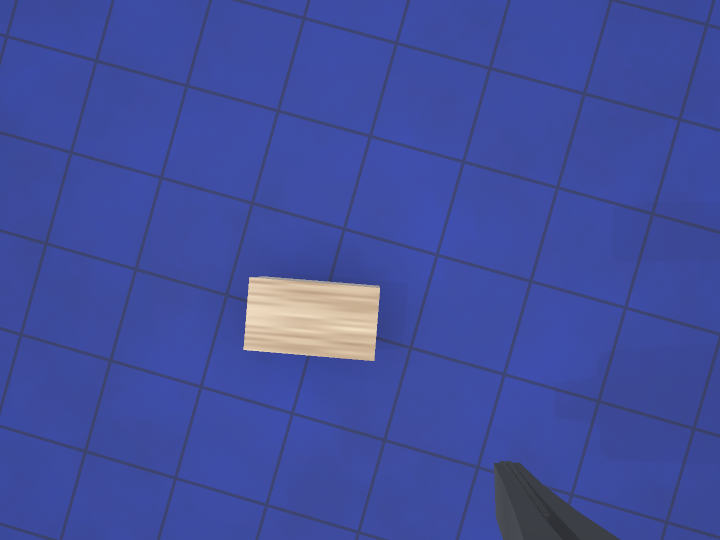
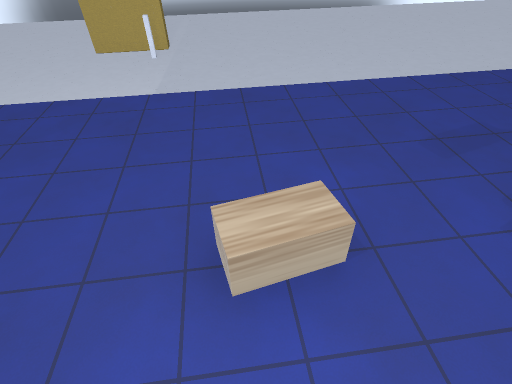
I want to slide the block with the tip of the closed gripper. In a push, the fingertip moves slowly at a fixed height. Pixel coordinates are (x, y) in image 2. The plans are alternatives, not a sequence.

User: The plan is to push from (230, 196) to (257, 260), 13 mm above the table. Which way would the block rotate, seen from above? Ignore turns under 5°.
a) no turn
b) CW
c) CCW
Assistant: c

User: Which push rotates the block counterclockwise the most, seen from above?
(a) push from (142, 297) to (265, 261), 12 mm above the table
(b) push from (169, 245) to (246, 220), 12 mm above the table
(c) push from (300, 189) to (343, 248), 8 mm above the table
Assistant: (a)
